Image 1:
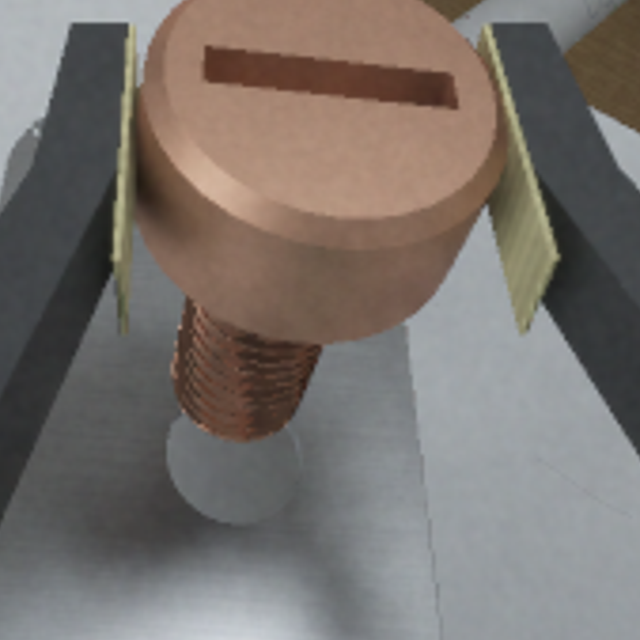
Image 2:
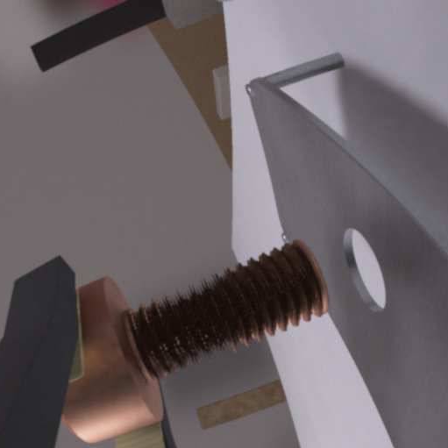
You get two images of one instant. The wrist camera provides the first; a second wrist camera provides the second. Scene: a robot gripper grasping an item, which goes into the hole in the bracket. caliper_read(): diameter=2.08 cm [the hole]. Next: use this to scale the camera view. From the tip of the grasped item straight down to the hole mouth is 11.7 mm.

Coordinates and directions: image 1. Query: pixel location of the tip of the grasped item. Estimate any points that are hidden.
(236, 379)
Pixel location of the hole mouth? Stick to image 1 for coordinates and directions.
(234, 453)
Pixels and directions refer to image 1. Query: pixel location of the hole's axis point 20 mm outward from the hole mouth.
(254, 389)
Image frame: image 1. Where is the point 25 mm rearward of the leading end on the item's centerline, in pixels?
(264, 291)
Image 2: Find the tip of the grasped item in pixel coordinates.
(312, 275)
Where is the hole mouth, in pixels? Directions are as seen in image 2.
(363, 270)
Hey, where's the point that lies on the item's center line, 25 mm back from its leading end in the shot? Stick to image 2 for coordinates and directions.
(220, 314)
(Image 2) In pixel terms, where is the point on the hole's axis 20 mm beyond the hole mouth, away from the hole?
(290, 300)
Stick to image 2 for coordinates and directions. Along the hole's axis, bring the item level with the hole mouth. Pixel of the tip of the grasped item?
(352, 259)
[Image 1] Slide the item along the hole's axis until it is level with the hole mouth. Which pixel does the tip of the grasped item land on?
(226, 415)
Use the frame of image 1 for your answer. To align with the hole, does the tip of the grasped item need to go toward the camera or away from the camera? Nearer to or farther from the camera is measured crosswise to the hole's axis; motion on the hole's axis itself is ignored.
Toward
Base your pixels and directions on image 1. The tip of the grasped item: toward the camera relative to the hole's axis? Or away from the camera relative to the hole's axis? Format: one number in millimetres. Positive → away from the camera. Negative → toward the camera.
5.1
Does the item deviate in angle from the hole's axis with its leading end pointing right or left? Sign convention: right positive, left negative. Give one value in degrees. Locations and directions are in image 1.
0
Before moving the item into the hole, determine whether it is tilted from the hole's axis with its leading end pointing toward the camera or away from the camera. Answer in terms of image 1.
Away
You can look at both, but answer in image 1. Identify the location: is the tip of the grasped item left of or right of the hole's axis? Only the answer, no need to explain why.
Left
